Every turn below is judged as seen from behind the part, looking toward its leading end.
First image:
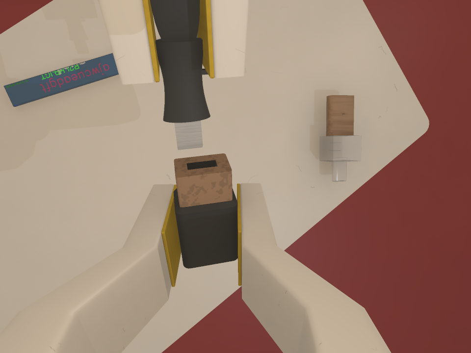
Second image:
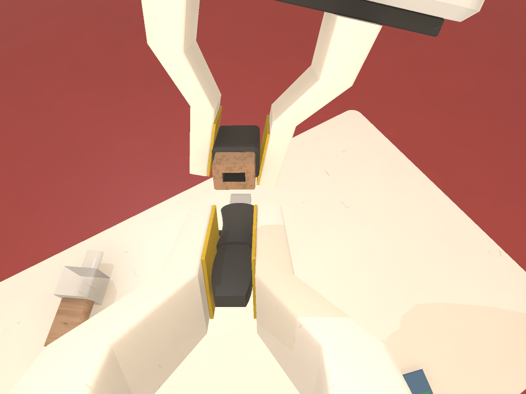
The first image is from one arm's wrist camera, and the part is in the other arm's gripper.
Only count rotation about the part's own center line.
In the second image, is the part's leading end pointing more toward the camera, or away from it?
Away
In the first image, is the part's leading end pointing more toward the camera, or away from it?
Away
